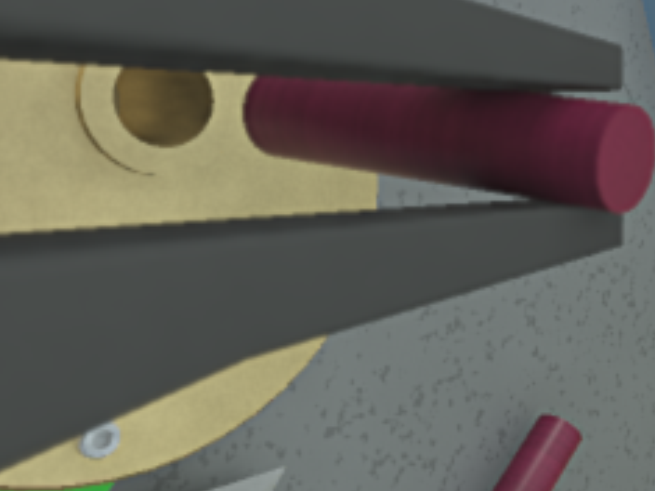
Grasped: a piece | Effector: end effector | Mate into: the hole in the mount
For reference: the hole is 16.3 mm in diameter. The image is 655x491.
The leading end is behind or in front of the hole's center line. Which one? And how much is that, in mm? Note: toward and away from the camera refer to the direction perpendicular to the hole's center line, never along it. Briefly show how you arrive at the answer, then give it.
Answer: Leading end at (285, 109), hole at (165, 98)
Gap along the axis ≈ 33.3 mm
Pushed straight in, it lands at (146, 112)
Its miss has a component of 20.2 px toward the viewer
Scale that way ≈ 6.31 px/mm
Offset = 20.2 / 6.31 = 3.2 mm
So: in front, 3.2 mm

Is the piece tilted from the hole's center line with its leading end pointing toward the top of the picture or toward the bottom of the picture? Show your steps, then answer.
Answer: Leading end at (285, 109)
50 mm back along its center line: (571, 150)
If it were straight, that would be at (548, 103)
The difference has a component of 49.1 px toward the bottom of the picture
At about 7.58 px/mm, that's 49.1 / 7.58 = 6.5 mm
Its back end leans asin(6.5 / 50) = 7° that way, so its leading end points toward the top of the picture
So: up

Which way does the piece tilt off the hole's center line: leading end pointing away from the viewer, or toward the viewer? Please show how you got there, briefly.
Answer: Leading end at (285, 109)
50 mm back along its center line: (571, 150)
If it were straight, that would be at (548, 103)
The difference has a component of 25.2 px away from the viewer
At about 5.15 px/mm, that's 25.2 / 5.15 = 4.9 mm
Its back end leans asin(4.9 / 50) = 6° that way, so its leading end points toward the viewer
So: toward

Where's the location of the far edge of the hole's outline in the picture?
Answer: (213, 97)

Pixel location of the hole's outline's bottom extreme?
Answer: (169, 147)

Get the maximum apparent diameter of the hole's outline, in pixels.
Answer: 102 px

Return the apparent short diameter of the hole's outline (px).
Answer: 96 px

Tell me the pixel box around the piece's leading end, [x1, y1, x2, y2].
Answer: [242, 61, 324, 157]
